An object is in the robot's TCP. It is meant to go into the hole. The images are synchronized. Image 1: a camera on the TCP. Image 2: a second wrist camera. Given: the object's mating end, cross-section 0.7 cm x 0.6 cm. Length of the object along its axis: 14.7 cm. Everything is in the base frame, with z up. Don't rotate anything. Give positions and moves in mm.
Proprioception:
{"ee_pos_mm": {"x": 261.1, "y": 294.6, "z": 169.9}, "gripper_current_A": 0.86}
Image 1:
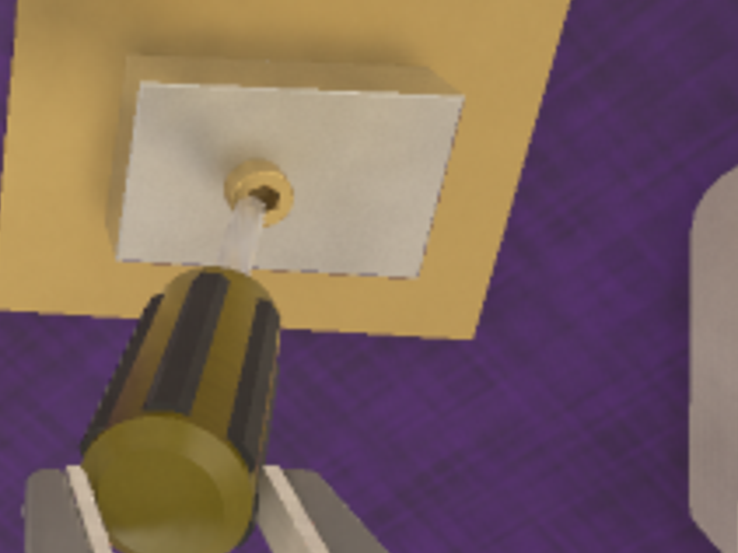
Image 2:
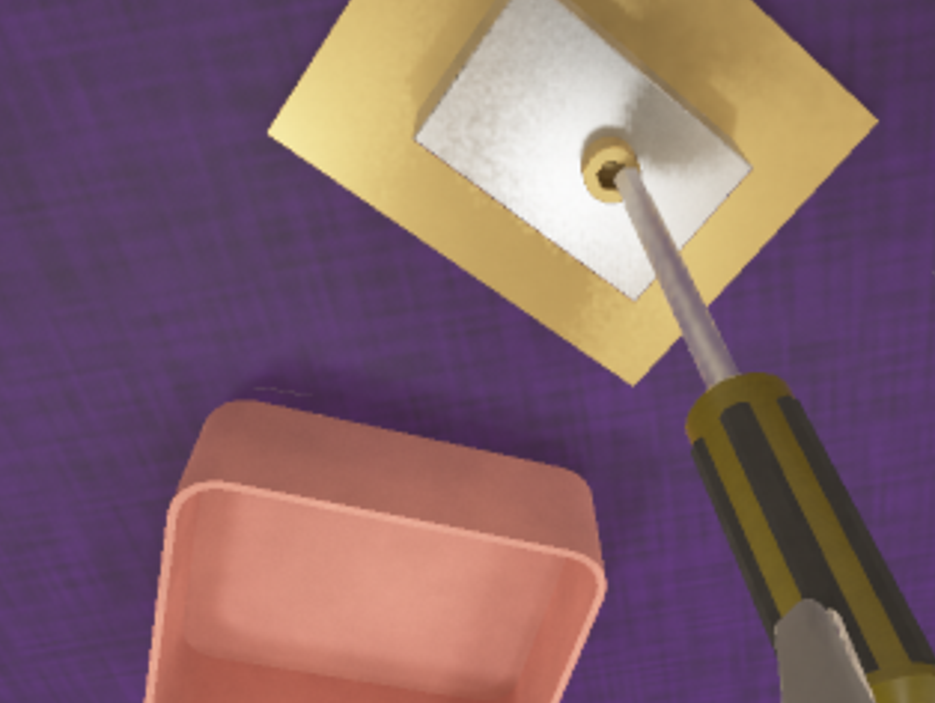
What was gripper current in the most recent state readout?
0.86 A
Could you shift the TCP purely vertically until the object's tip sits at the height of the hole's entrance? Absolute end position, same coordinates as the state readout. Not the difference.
{"x": 261.1, "y": 294.6, "z": 168.8}
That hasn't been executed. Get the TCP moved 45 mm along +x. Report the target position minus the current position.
{"x": 45.0, "y": 0.0, "z": 0.0}
